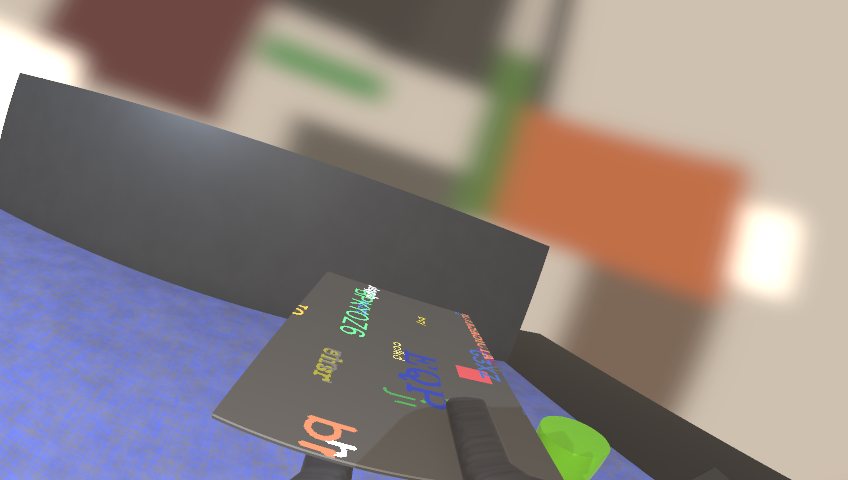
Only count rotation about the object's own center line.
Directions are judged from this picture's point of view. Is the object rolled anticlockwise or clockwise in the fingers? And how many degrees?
20 deg clockwise
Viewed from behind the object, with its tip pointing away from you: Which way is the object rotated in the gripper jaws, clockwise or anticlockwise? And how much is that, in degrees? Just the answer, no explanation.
20 deg clockwise
